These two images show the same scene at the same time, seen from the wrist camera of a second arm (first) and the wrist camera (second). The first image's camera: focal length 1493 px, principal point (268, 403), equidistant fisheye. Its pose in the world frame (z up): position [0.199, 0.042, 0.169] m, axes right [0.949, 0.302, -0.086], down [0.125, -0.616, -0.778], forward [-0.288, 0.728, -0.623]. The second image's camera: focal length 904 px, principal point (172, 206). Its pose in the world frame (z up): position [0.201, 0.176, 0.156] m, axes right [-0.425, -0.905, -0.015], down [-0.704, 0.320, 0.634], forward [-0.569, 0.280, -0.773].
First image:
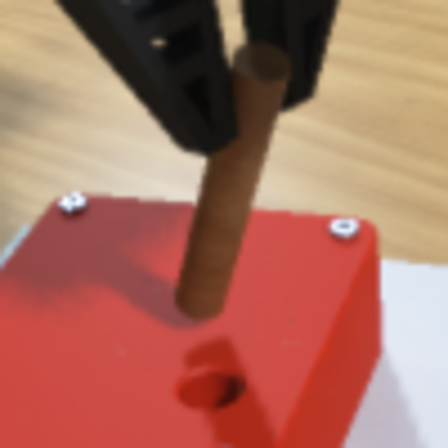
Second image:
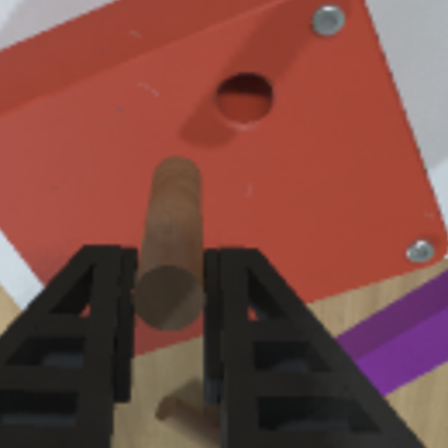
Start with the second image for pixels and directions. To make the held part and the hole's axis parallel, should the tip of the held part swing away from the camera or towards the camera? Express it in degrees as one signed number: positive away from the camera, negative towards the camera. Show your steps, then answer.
Tip at (176, 179)
30 mm back along its center line: (172, 242)
If it were straight, that would be at (174, 314)
The difference has a component of 61.3 px towards the camera
At about 5.47 px/mm, that's 61.3 / 5.47 = 11.2 mm
Its back end leans asin(11.2 / 30) = 22° that way, so its tip points away from the camera
Final answer: -22

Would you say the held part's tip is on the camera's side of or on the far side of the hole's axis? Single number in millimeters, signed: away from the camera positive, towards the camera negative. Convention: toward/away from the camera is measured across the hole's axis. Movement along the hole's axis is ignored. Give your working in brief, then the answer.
The second image: tip at (176, 179), hole at (245, 101)
The first image: tip at (199, 300), hole at (209, 387)
Let g be the gap along the axis, d the offset away from the second image's camera, and s the offset to the right in the second image
s ≈ -11.2 mm
In the second image it looks 11.4 mm out along the axis: 0.54 g + 0.84 d + 0.06 s = 11.4
In the first image it looks 13.4 mm out along the axis: 0.79 g + 0.44 d - 0.42 s = 13.4
Solving: g = 4.7 mm, d = 11.4 mm
Final answer: 11.4
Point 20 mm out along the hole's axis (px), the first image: (193, 274)
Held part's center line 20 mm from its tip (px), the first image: (222, 211)
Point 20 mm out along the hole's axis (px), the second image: (252, 179)
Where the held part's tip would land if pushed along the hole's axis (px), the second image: (177, 162)
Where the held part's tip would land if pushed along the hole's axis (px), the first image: (202, 324)

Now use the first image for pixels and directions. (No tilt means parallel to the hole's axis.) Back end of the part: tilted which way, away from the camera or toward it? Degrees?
Toward the camera, 17°

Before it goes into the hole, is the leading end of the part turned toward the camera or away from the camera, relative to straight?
away
